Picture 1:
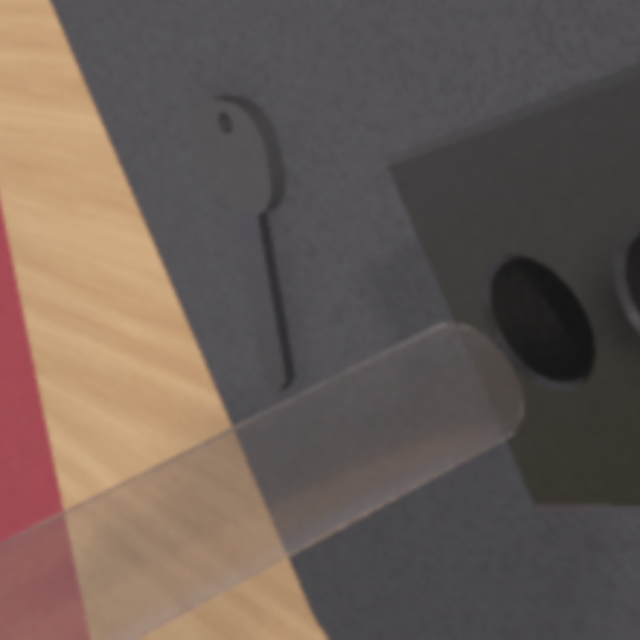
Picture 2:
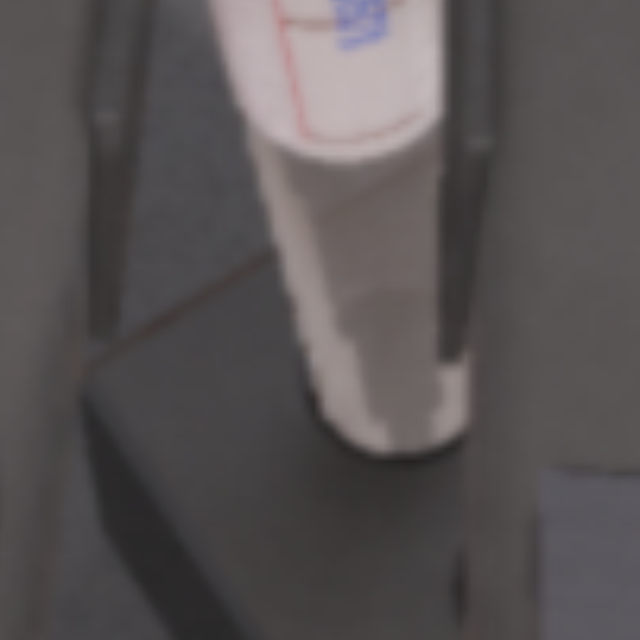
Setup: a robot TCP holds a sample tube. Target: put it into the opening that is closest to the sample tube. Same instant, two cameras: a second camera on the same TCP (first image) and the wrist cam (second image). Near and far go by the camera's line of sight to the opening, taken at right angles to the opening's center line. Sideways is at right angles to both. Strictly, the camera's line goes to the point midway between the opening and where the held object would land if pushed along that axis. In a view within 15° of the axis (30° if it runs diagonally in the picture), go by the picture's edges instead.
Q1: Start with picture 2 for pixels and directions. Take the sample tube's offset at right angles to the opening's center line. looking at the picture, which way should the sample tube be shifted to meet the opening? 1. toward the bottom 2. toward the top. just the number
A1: 2
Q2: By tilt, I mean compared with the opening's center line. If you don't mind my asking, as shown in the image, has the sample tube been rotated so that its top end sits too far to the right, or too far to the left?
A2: Its top end sits 6° too far to the left.
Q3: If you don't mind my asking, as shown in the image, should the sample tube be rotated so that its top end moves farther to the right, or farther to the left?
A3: Its top end should move 6° farther to the right.
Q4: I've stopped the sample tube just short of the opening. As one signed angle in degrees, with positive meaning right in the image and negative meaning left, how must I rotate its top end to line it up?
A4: 6°
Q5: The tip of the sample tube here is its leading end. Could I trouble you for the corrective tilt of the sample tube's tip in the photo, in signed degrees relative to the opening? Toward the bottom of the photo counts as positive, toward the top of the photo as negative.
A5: -2°
